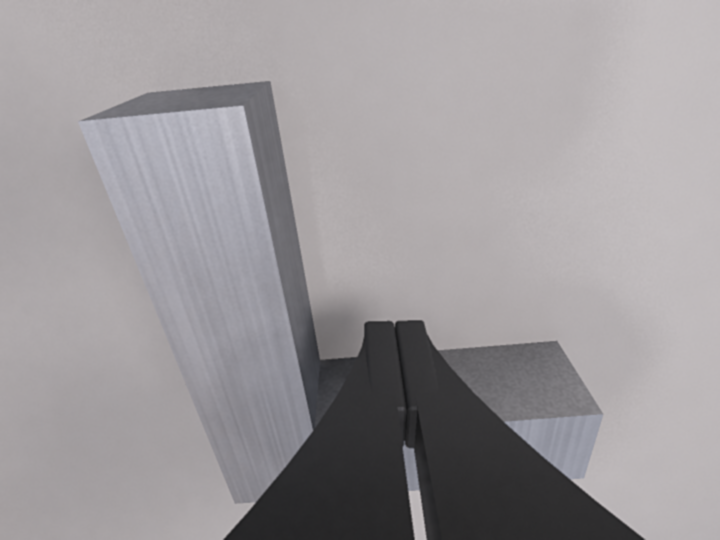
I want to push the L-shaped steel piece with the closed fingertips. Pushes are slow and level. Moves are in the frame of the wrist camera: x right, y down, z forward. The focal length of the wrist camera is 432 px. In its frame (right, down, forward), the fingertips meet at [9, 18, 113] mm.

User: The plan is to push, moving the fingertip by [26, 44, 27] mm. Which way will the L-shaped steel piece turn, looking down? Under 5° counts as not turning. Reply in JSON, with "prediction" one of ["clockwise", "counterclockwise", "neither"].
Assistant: {"prediction": "clockwise"}
